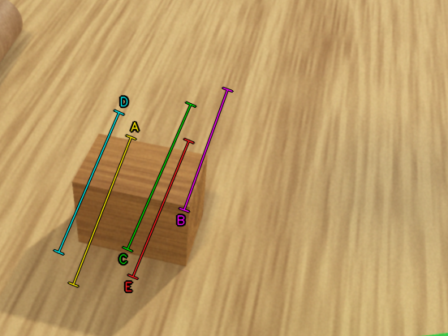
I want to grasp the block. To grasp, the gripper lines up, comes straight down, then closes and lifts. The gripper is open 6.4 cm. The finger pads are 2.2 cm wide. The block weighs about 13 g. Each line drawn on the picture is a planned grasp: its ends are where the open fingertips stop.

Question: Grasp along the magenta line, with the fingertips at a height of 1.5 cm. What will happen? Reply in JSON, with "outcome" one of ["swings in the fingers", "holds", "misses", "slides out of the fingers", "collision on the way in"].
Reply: {"outcome": "collision on the way in"}
